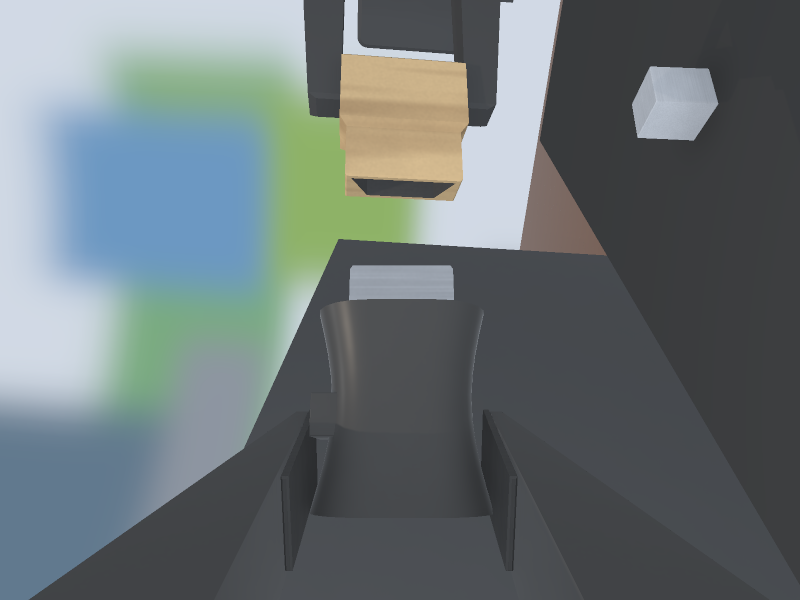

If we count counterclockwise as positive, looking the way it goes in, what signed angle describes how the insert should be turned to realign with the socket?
-6.0°
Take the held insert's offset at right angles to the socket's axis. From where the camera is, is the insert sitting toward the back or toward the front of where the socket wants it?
back
